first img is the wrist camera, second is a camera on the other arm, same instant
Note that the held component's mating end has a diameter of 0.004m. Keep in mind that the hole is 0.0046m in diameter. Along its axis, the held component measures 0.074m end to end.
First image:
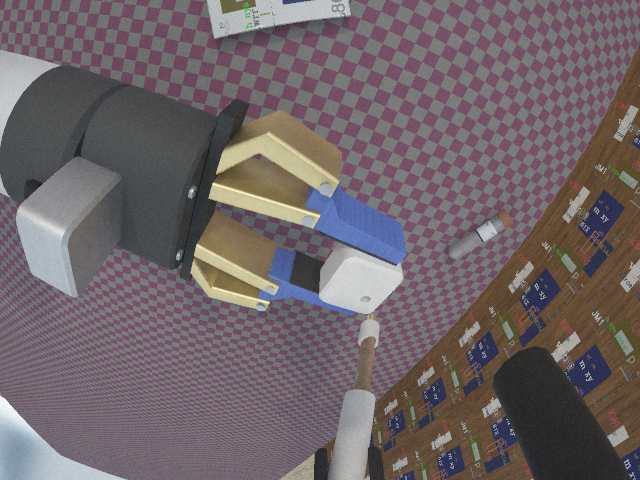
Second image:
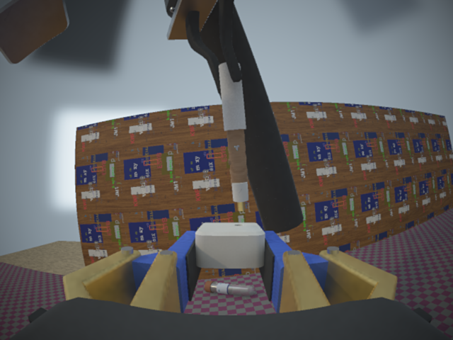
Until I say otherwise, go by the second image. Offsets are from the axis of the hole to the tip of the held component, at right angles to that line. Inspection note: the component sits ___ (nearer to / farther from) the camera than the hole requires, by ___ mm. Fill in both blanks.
Farther from, 4 mm
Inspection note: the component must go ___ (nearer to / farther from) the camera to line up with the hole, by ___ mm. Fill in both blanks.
Nearer to, 4 mm
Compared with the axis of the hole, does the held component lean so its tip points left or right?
right
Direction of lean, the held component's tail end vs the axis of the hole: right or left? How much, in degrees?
left, 4°
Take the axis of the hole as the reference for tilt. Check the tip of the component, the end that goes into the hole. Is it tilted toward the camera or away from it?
Away from it
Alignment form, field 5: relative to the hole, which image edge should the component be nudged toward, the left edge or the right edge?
Left edge
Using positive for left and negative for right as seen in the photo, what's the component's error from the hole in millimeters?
-1 mm
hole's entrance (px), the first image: (365, 299)
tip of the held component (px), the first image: (371, 317)
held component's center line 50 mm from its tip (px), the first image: (356, 421)
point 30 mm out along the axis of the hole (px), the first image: (369, 361)
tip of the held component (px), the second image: (241, 209)
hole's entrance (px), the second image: (238, 225)
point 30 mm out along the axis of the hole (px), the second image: (238, 165)
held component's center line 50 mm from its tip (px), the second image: (233, 111)
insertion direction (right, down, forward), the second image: [0.00, 1.00, -0.07]
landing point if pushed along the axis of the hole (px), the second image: (241, 223)
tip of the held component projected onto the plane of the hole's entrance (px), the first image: (370, 303)
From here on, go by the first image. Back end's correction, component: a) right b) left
a
